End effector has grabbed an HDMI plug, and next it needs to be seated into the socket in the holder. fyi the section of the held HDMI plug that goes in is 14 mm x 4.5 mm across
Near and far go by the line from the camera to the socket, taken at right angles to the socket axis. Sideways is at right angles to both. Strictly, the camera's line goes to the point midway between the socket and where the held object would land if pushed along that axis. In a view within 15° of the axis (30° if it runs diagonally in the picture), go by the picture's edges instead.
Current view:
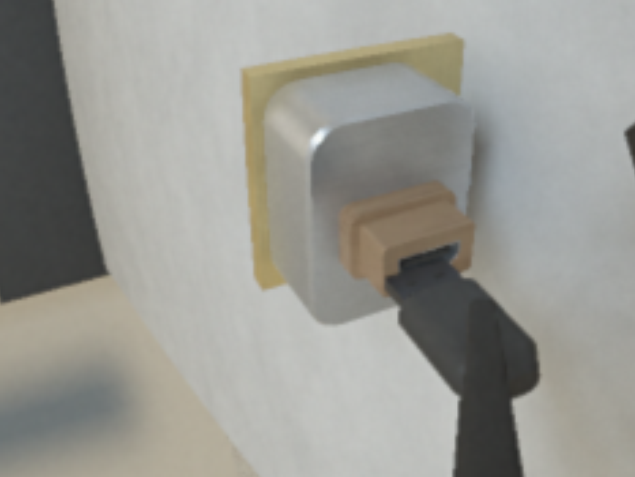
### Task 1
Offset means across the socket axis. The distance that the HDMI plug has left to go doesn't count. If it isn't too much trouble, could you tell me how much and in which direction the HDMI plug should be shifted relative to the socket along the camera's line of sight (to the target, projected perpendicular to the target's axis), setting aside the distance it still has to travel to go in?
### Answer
2.9 mm away from the camera
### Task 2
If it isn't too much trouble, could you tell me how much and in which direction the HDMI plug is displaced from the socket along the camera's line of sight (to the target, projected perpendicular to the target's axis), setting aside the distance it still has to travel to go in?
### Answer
2.9 mm toward the camera
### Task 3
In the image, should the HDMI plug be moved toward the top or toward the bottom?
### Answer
Top
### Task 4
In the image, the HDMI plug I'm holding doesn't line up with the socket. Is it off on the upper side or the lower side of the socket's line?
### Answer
lower
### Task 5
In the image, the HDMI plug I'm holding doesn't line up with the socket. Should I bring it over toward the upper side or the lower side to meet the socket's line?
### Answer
upper
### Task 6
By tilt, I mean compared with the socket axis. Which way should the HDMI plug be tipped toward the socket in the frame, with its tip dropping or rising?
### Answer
dropping
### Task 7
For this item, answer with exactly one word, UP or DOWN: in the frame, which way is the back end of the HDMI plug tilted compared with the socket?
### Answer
DOWN
